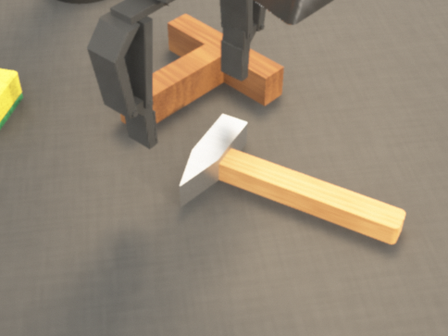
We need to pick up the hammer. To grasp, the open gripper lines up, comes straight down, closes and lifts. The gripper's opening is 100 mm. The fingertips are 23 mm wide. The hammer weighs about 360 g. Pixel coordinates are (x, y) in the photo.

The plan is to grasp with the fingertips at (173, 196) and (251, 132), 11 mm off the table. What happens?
It's held firmly, and lifts cleanly.
